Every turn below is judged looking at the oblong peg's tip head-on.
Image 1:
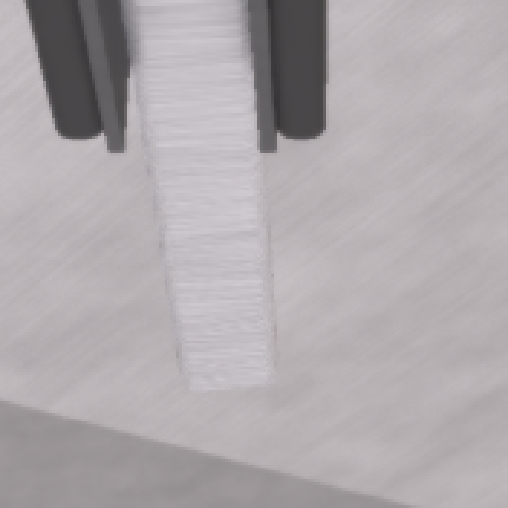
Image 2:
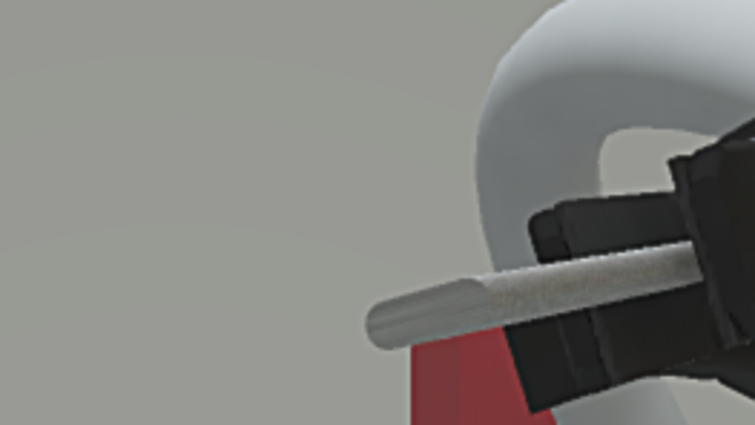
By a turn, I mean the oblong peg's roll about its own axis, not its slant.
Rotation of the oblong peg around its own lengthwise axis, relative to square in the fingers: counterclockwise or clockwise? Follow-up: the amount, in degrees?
4.9° clockwise
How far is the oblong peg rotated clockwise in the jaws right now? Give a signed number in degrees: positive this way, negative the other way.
+4.9
